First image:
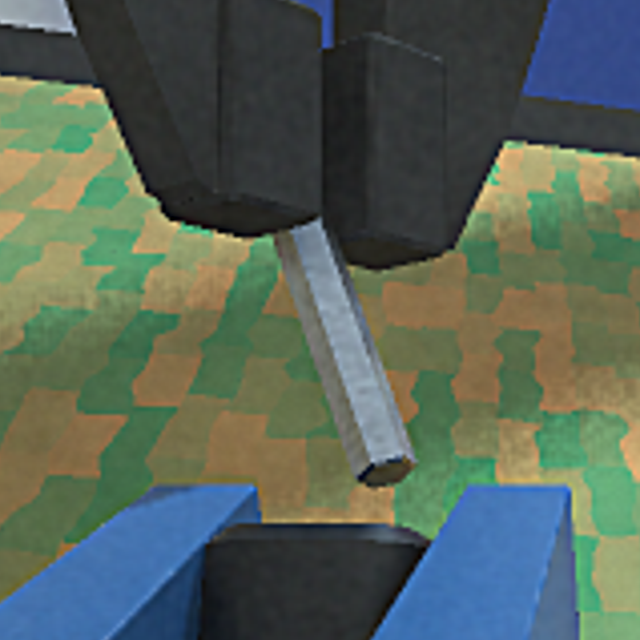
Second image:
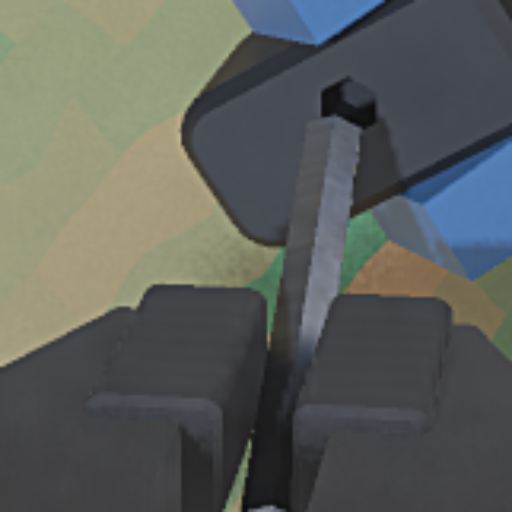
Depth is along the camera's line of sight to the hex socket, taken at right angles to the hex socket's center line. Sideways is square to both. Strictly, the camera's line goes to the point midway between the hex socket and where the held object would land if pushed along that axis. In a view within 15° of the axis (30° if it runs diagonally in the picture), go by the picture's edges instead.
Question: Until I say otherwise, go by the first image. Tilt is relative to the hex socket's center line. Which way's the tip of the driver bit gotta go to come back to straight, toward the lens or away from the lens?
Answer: Away

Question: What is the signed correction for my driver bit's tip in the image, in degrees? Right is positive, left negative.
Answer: -19°
